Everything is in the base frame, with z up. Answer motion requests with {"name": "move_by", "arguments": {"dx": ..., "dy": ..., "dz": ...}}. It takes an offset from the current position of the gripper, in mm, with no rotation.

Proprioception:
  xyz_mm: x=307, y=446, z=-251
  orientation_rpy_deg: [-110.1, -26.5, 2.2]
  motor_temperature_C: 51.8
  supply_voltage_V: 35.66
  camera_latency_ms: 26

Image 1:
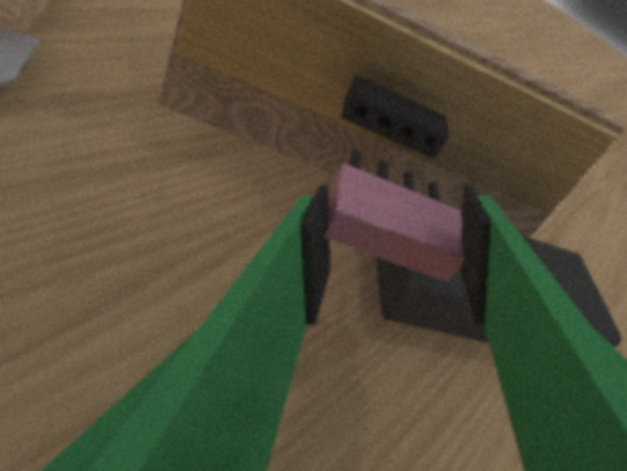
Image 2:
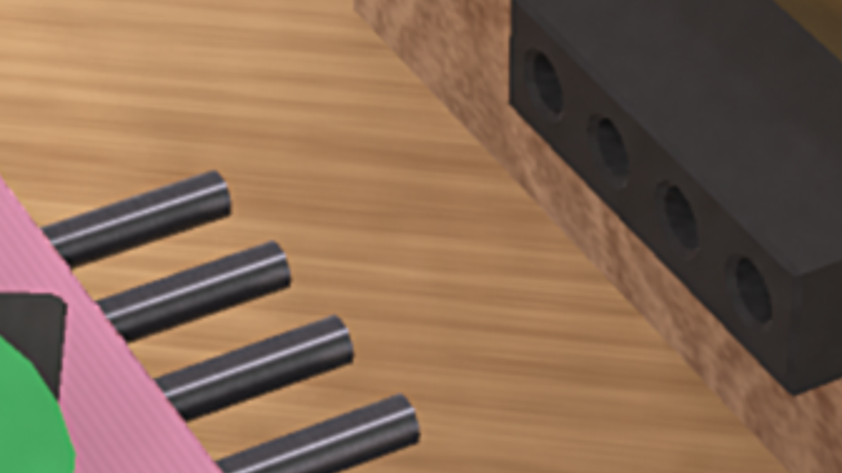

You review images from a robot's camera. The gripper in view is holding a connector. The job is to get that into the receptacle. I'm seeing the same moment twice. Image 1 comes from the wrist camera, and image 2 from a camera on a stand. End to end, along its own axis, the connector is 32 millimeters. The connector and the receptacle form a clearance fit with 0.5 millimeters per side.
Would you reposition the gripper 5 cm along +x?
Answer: {"name": "move_by", "arguments": {"dx": 50, "dy": 0, "dz": 0}}
